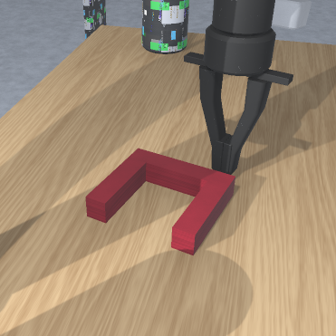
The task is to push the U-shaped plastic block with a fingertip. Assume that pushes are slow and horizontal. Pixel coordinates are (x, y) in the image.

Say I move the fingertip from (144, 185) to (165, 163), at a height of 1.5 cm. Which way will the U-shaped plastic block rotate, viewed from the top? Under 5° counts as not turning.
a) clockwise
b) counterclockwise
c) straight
a
